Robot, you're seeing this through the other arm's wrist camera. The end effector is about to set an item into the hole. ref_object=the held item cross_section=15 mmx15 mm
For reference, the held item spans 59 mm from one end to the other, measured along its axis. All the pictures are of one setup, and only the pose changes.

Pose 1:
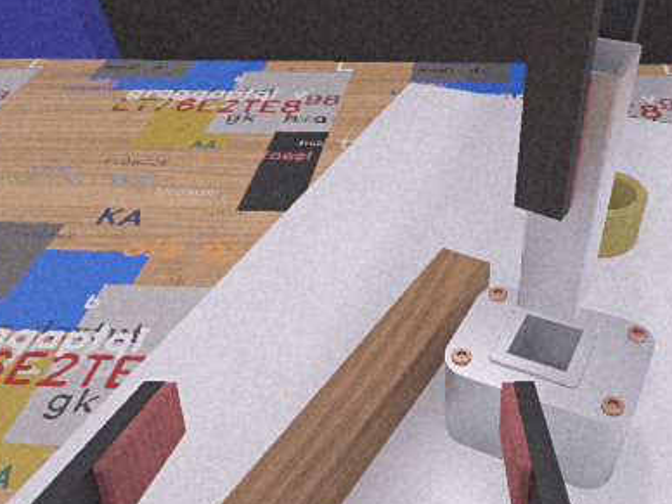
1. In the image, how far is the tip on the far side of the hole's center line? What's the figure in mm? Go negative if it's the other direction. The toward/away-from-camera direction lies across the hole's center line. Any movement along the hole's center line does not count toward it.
-3

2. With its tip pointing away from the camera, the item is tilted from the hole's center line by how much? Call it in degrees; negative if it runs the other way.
1

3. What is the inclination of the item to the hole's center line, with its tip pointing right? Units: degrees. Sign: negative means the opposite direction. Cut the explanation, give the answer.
0

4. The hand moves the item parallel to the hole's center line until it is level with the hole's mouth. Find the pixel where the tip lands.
(545, 348)

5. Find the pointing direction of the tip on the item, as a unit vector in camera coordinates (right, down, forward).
[0.03, 0.66, 0.75]

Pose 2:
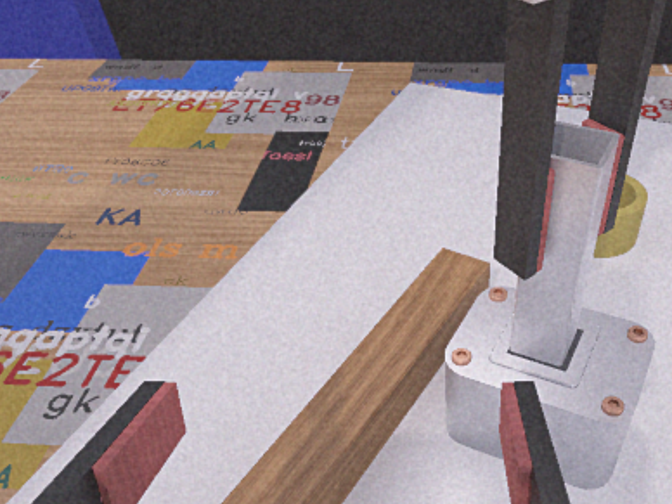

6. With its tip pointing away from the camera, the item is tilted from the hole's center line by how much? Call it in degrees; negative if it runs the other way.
0

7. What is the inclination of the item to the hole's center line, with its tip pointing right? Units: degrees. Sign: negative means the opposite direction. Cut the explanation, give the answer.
0

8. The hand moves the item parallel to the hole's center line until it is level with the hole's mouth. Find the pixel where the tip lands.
(542, 341)

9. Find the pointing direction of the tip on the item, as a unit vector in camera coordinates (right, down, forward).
[0.01, 0.67, 0.74]

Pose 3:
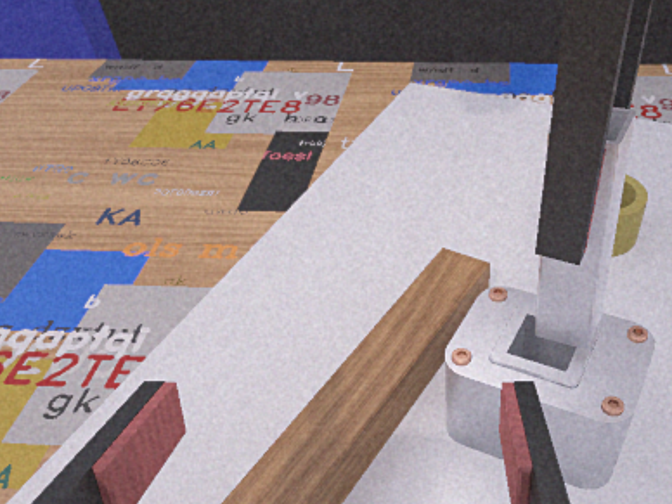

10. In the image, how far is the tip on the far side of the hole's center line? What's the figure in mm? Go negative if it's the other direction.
5

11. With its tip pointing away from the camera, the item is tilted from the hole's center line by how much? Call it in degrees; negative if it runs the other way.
1

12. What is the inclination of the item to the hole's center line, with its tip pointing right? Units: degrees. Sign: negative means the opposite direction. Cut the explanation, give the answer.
3

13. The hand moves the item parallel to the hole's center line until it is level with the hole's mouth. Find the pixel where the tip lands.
(566, 332)

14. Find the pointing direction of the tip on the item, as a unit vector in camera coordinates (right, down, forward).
[0.07, 0.67, 0.74]
